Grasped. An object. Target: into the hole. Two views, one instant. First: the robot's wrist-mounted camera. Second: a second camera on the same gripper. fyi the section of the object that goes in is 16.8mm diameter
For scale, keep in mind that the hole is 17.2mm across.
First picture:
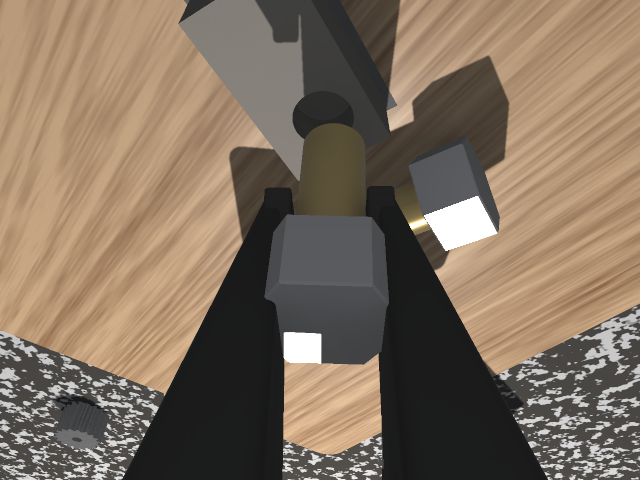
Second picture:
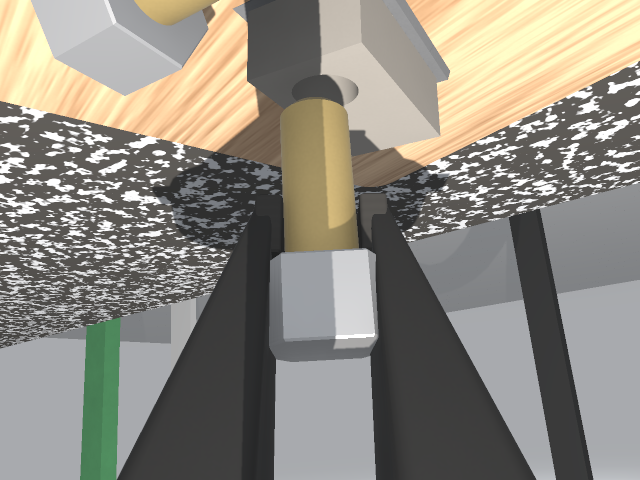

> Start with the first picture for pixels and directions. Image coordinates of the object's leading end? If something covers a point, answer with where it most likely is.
(334, 143)

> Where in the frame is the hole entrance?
(323, 119)

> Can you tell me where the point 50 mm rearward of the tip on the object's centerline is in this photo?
(327, 292)

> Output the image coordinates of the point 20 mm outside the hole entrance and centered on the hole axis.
(323, 160)

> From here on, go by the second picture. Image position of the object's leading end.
(313, 111)

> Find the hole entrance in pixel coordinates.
(325, 92)

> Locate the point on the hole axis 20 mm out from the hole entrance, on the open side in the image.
(326, 165)

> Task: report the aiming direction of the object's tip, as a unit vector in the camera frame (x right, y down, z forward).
[-0.05, -0.94, 0.34]

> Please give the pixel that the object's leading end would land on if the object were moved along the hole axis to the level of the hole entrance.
(313, 85)

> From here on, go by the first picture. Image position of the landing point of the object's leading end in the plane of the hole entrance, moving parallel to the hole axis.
(333, 129)

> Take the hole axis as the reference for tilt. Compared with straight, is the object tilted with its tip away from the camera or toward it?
It's tilted with its tip toward the camera.

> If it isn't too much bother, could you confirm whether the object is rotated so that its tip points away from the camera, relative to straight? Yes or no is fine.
No

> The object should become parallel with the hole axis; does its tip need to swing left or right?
Left

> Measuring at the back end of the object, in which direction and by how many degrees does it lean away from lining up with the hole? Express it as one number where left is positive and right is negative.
+3°

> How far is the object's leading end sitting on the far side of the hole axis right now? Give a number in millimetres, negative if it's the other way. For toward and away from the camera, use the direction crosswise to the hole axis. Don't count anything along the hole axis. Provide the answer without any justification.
3

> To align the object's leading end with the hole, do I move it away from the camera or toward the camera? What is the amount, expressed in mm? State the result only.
Toward, 3 mm
